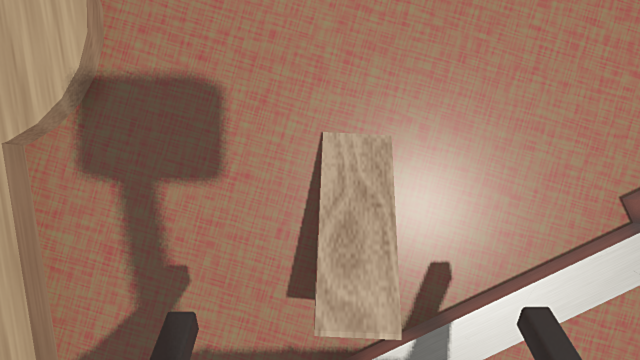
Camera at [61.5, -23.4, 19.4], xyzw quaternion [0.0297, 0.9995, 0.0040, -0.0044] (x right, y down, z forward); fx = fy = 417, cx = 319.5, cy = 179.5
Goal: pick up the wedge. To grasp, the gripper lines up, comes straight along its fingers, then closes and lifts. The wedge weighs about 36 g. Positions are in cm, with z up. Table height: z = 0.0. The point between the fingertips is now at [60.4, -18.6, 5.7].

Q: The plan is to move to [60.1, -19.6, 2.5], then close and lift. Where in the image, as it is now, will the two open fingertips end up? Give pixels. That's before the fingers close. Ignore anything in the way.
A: [226, 268] and [486, 265]

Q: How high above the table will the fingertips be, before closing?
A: 2.5 cm

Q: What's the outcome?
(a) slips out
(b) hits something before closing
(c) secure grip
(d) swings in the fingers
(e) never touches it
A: c

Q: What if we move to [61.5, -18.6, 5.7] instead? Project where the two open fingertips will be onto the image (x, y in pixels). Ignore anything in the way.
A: [162, 322] and [483, 318]
